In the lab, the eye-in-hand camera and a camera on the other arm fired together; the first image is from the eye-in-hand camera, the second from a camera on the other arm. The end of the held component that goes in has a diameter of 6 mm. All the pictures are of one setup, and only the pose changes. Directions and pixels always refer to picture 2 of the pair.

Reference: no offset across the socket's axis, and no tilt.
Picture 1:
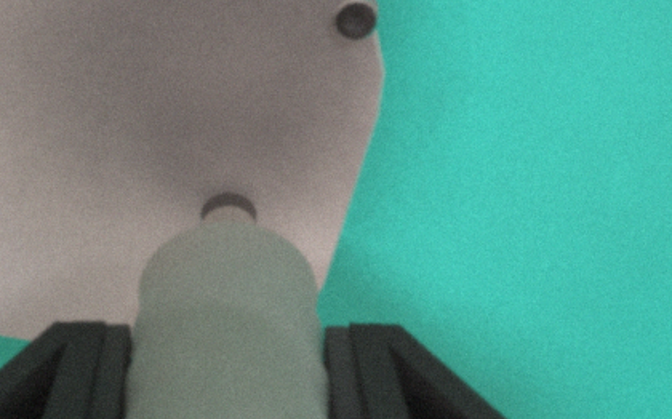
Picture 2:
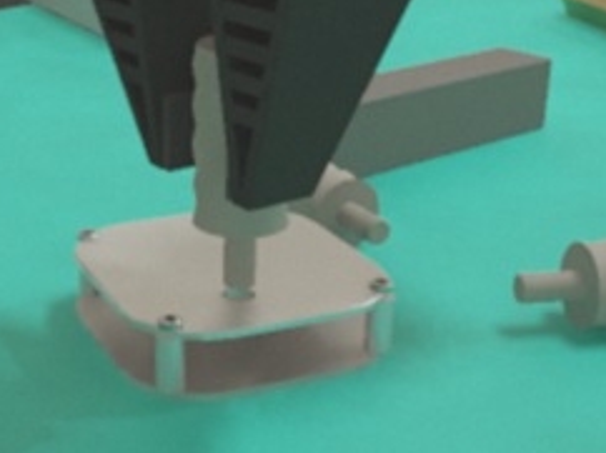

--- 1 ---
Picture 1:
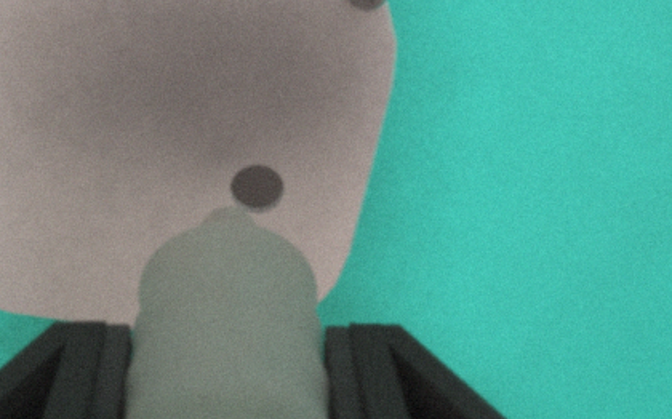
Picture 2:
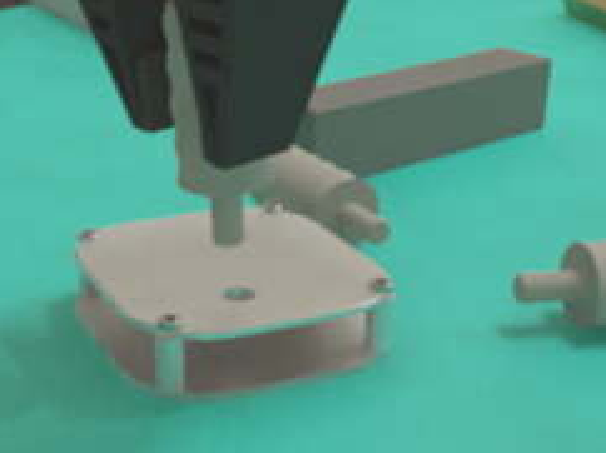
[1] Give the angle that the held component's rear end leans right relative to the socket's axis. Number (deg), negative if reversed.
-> -4
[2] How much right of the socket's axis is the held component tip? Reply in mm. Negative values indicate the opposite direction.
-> -2.0

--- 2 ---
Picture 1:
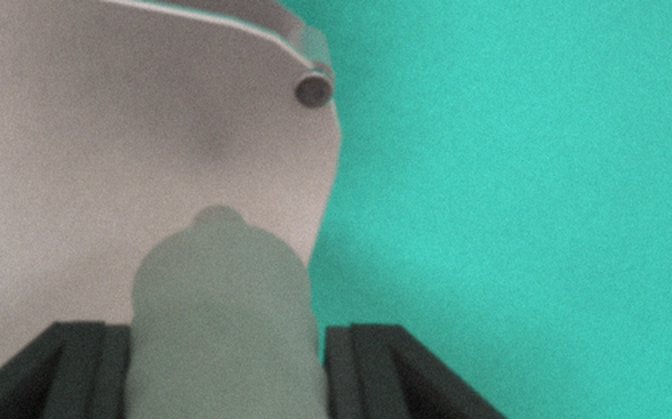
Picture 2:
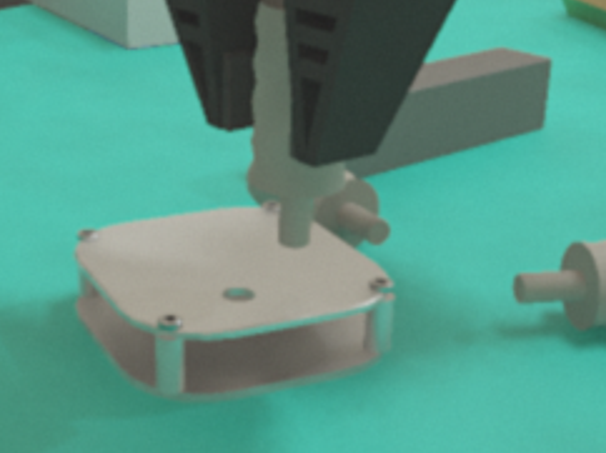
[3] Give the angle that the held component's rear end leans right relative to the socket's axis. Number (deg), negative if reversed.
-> 1
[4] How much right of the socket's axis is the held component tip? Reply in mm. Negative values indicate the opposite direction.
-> 9.6

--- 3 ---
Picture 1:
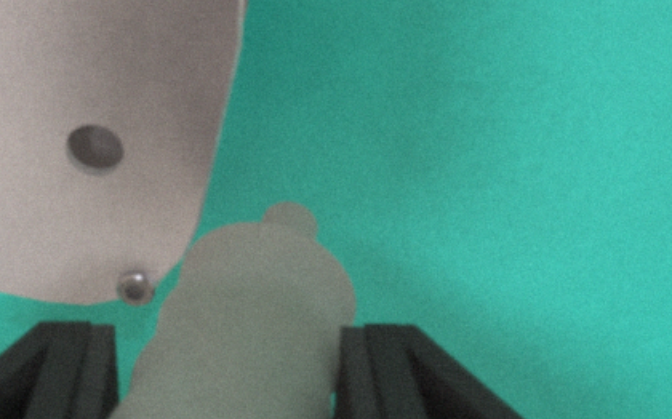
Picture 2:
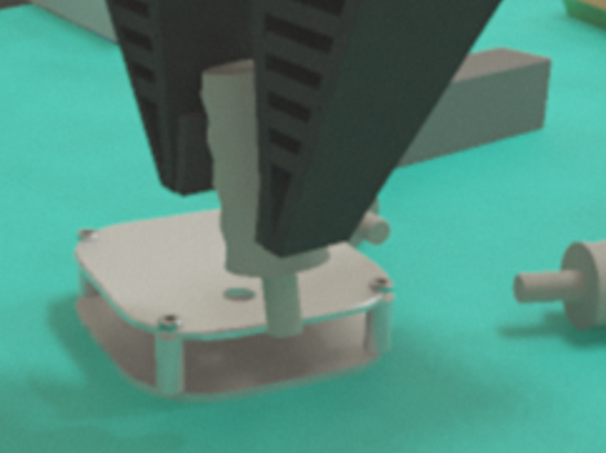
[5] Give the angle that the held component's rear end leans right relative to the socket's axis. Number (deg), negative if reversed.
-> -8
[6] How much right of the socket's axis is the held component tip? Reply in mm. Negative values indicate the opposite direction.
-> 8.2

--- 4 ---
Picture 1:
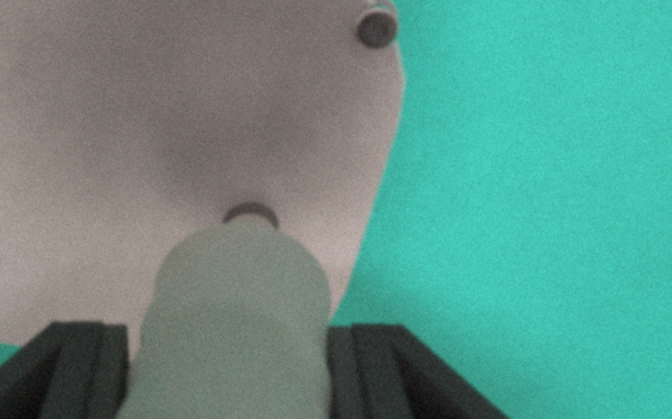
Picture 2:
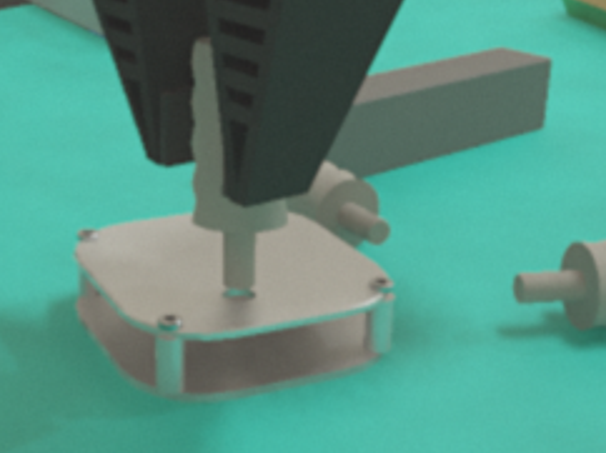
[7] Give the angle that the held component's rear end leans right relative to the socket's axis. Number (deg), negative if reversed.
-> 0
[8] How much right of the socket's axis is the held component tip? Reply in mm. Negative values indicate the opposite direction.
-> -0.1
